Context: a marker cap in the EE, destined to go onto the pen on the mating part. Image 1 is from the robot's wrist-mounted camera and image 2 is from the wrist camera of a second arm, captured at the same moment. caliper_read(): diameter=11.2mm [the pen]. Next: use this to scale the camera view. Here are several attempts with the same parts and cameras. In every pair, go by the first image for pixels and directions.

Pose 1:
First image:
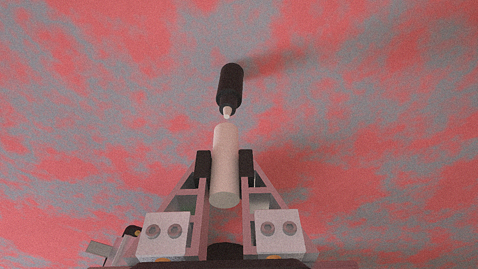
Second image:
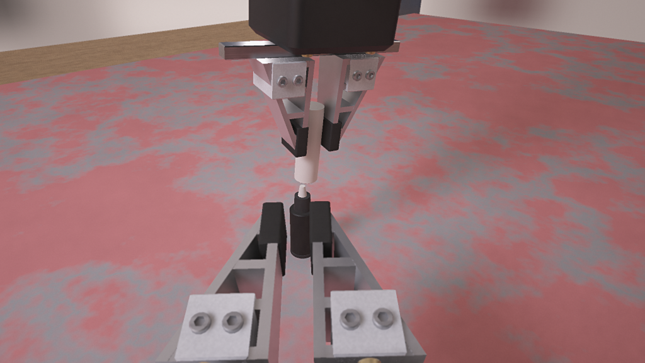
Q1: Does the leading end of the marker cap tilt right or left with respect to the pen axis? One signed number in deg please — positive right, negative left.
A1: -4
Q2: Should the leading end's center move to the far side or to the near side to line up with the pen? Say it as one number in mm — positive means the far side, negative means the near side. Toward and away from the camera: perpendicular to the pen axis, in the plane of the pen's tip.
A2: -4.1
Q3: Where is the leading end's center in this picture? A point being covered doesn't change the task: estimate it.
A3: x=226, y=131
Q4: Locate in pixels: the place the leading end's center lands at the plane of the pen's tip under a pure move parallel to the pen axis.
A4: x=227, y=122

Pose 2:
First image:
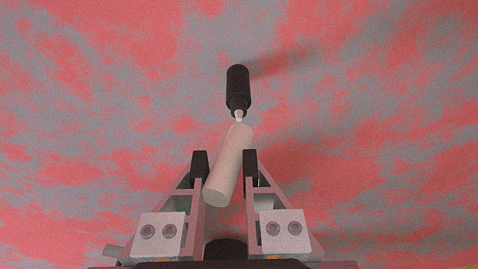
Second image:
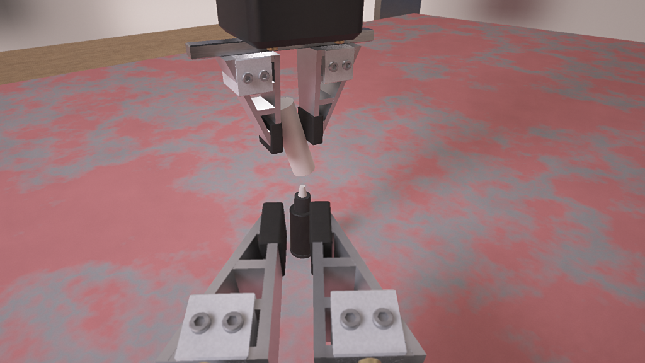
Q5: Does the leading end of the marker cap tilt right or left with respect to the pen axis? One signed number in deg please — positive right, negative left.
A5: 17
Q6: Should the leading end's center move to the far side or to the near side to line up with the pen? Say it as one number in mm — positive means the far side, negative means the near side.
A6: 0.4
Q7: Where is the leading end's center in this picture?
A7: x=241, y=131
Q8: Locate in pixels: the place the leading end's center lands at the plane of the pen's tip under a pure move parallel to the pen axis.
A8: x=241, y=119

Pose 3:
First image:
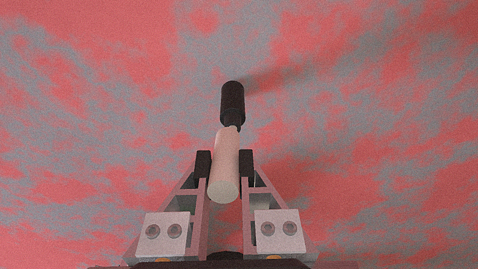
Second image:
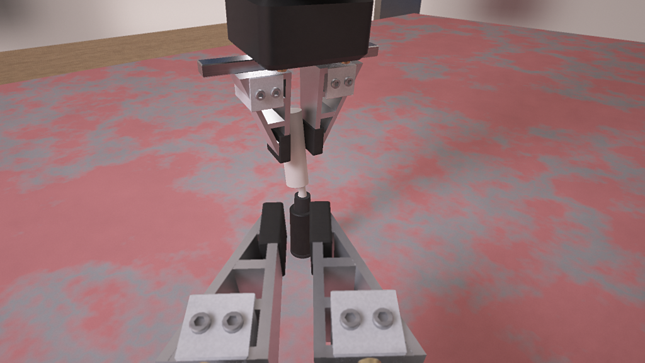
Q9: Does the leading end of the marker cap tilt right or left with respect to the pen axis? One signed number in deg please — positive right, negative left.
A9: 2
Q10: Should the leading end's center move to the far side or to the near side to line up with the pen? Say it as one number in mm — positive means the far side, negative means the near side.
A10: 1.0
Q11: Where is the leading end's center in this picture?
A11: x=227, y=136
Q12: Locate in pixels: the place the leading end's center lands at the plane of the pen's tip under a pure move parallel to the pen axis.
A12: x=227, y=134
